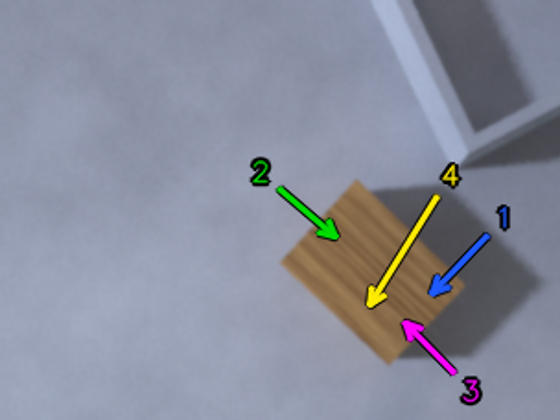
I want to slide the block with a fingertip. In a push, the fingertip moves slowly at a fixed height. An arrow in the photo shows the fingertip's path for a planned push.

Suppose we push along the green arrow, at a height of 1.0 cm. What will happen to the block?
It slides along with almost no turn.
